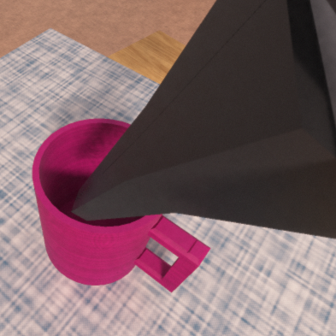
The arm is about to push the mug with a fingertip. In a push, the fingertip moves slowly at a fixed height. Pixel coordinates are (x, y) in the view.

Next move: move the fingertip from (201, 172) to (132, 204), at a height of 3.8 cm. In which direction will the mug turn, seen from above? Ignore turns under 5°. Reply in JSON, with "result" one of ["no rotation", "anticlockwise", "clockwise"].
{"result": "no rotation"}
